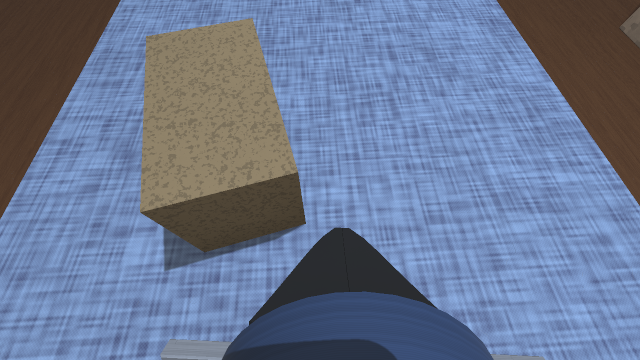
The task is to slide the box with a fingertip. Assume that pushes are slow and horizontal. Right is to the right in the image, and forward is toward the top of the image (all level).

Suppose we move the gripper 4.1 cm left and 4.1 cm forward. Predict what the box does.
It slides along with almost no turn.

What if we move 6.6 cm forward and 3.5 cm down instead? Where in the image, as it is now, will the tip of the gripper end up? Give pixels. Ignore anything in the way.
[335, 172]

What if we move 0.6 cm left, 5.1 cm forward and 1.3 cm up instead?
[330, 154]

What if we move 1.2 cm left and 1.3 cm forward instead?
[320, 216]

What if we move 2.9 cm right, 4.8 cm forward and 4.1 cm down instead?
[371, 194]

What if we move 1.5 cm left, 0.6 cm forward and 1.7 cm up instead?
[316, 219]
